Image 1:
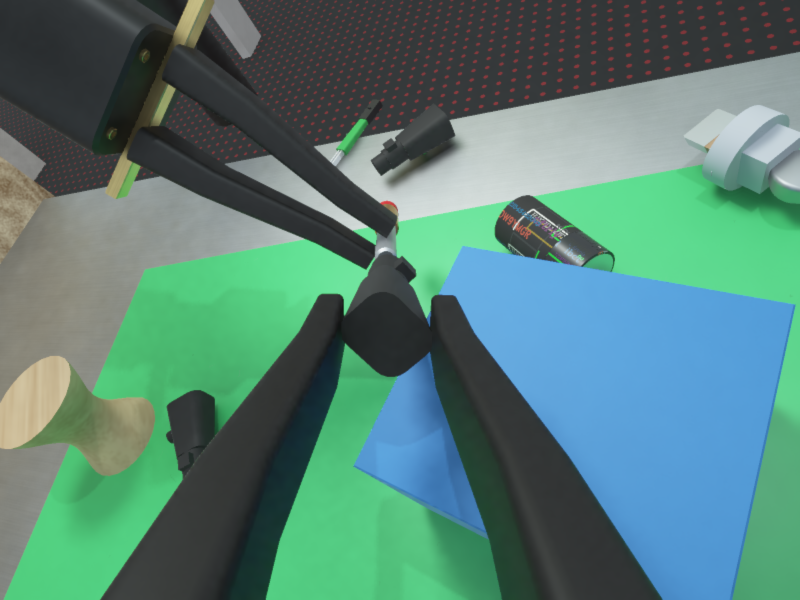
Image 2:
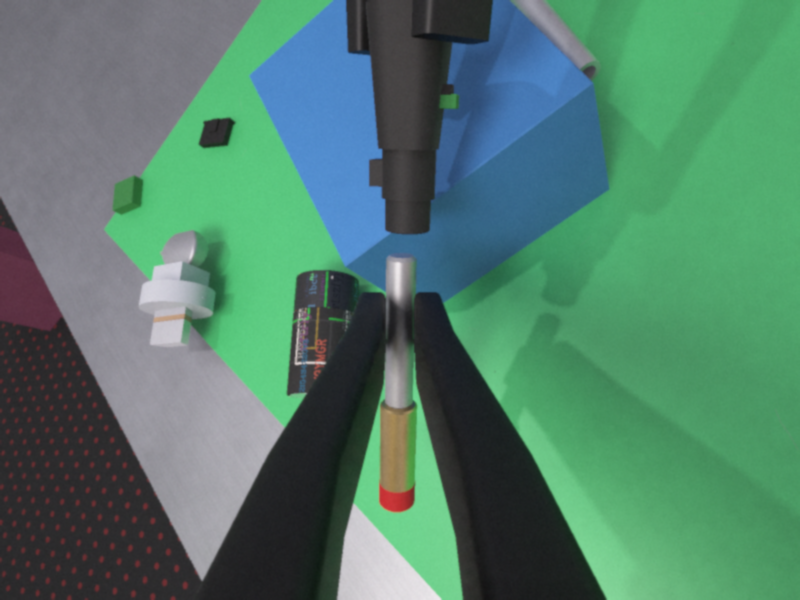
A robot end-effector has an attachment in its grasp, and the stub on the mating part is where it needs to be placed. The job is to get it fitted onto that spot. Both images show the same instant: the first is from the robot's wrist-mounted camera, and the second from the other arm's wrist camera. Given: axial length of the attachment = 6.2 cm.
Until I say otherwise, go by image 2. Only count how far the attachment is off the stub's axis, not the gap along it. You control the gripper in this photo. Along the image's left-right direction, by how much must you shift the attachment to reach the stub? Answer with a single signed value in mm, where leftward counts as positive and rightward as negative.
+1.6 mm
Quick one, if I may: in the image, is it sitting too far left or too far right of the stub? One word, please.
right
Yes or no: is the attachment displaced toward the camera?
No
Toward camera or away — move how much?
2.0 mm toward the camera.
